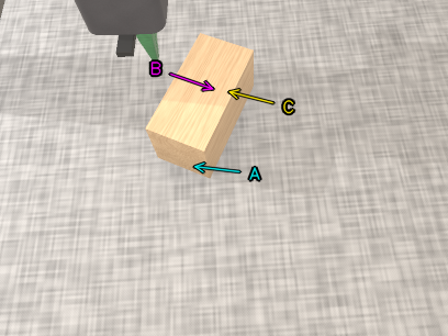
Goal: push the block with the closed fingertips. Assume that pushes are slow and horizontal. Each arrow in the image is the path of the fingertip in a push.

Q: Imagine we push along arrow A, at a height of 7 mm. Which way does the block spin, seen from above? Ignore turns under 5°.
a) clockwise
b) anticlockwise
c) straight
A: a
